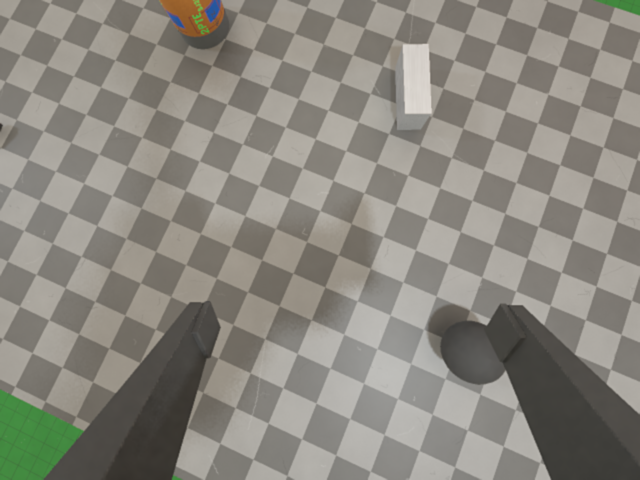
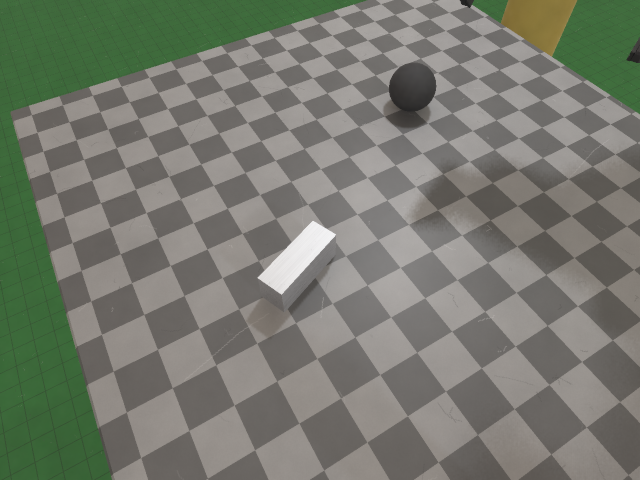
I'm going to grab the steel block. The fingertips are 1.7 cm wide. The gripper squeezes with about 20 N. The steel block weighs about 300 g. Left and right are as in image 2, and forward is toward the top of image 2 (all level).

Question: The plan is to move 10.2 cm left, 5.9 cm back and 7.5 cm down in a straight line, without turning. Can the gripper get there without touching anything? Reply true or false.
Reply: true
